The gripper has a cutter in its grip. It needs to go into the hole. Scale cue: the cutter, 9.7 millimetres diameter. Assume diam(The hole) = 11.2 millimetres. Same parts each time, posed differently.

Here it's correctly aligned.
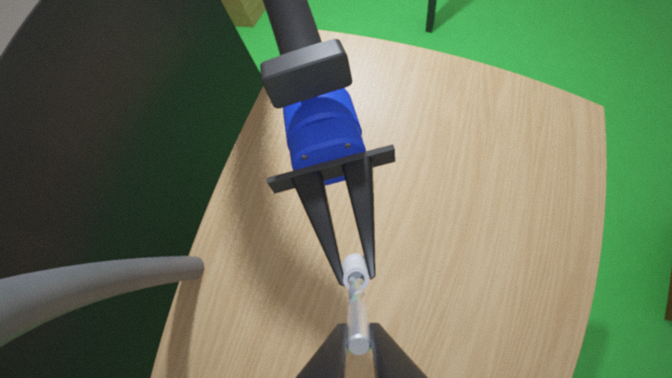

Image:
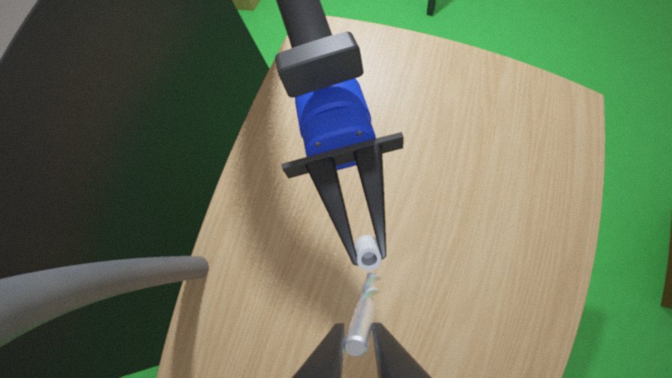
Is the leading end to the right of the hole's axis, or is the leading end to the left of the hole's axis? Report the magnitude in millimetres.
1 mm right

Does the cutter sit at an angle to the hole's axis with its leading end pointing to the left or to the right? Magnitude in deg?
8.0 degrees right

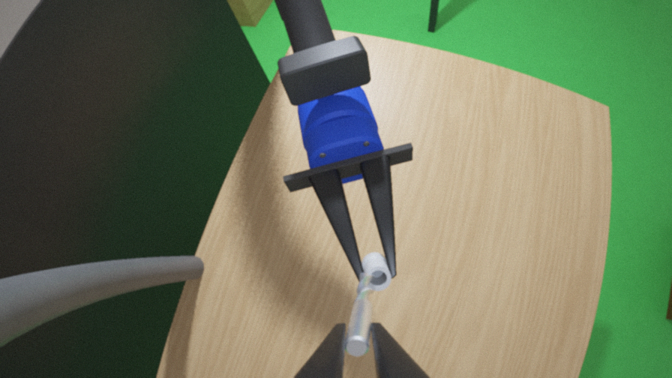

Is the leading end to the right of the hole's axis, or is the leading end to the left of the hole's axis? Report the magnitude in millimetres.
7 mm left

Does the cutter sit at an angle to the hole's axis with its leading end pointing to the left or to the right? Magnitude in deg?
5.5 degrees right
